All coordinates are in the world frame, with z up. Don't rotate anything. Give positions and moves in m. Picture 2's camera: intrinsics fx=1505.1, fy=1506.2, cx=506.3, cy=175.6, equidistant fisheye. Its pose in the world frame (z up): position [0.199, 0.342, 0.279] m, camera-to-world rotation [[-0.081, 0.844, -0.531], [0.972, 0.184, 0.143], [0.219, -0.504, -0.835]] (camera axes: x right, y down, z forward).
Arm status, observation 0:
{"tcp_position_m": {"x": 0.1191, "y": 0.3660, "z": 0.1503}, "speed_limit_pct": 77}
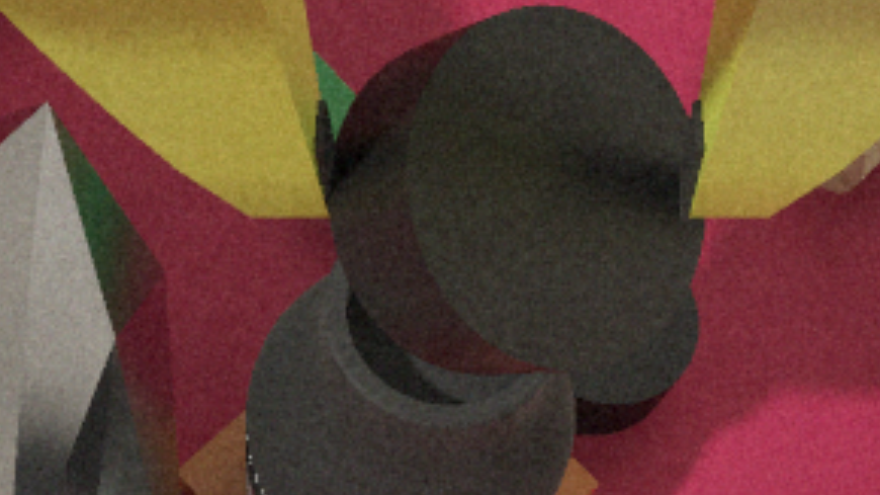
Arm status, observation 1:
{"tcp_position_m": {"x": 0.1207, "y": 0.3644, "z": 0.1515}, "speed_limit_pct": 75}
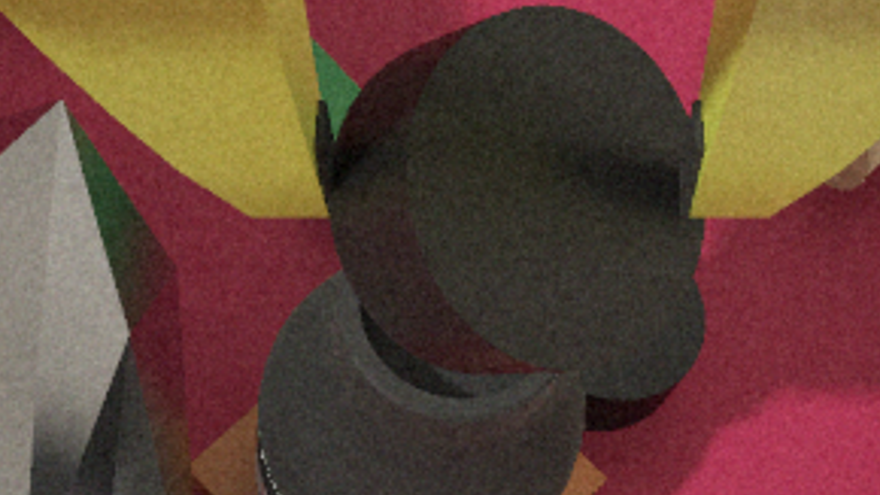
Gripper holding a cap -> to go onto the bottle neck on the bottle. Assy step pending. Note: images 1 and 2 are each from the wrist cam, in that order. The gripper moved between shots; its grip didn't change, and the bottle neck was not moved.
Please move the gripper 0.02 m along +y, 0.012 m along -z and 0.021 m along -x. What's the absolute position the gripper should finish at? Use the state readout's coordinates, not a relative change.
{"x": 0.0997, "y": 0.3844, "z": 0.1395}
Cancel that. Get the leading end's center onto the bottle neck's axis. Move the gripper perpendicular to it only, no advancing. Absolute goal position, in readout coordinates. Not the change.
{"x": 0.1192, "y": 0.3662, "z": 0.1517}
